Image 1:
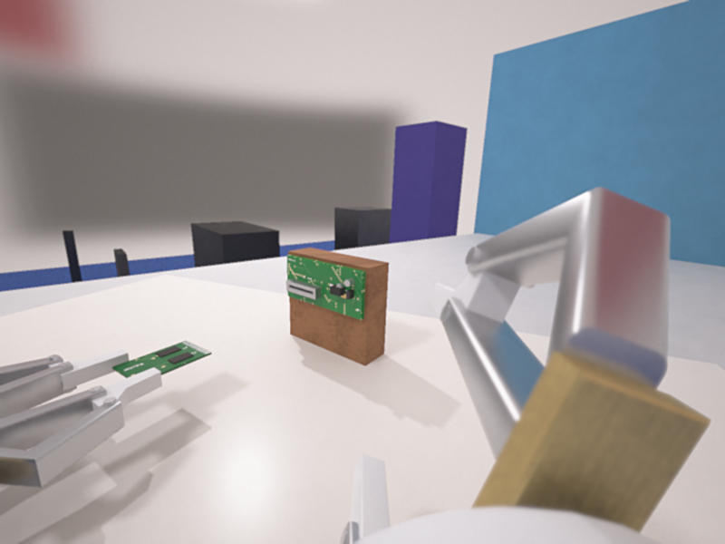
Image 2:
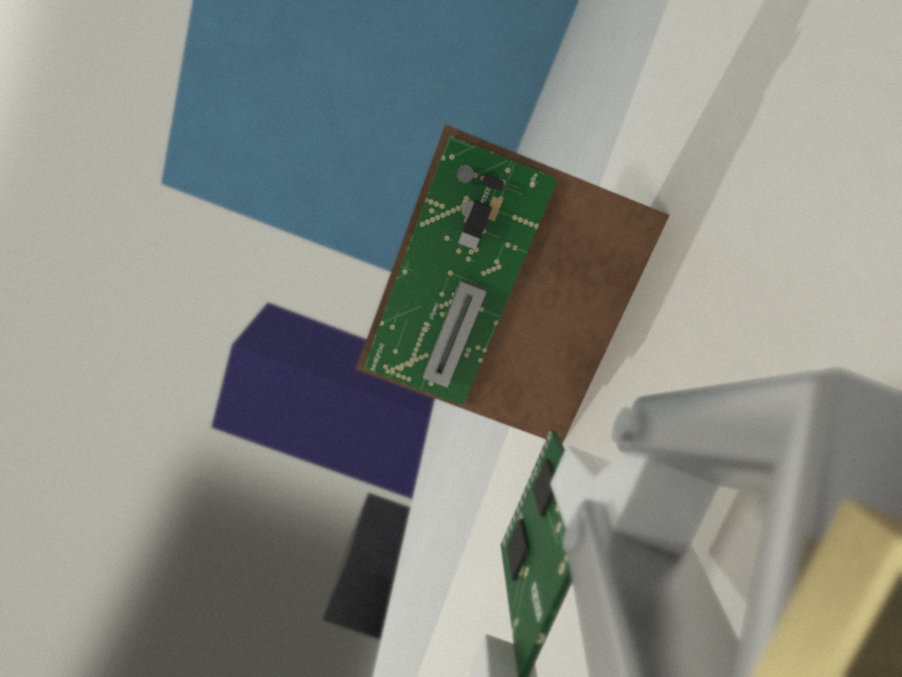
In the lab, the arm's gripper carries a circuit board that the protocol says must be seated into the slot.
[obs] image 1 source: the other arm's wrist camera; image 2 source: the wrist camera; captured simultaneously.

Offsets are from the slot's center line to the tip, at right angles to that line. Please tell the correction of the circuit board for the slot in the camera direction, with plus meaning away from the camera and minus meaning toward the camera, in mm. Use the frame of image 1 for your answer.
-11.6 mm

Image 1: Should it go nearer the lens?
Yes

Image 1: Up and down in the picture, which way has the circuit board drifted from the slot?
Down

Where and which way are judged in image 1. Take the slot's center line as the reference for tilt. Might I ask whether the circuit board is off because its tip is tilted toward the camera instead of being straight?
No

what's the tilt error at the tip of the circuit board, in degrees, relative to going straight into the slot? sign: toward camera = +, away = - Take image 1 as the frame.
-5°
